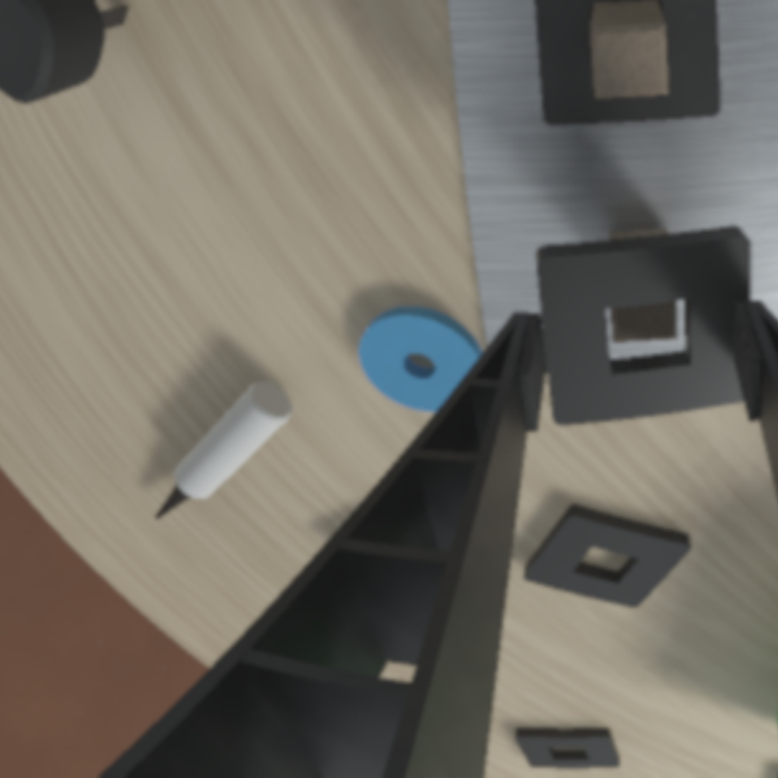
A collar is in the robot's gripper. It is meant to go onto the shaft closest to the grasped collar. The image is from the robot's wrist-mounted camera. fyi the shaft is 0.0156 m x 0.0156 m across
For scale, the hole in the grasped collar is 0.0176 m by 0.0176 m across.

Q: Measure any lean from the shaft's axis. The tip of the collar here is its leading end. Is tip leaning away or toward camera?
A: away
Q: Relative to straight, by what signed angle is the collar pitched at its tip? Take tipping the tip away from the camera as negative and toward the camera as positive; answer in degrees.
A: -3°
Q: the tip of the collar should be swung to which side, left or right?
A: right
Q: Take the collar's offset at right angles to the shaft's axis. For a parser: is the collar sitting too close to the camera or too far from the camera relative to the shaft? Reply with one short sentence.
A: It is too close to the camera.
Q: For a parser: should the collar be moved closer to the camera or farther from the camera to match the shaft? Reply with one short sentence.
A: It should be moved farther from the camera.
